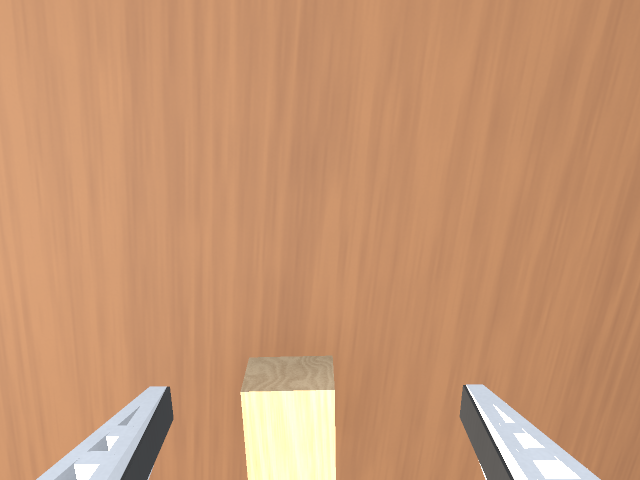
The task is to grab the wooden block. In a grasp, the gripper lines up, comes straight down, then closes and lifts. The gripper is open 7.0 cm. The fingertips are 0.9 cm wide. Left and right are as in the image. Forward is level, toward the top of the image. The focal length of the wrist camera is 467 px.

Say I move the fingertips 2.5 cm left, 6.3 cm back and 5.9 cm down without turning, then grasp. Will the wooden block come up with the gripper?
Yes.
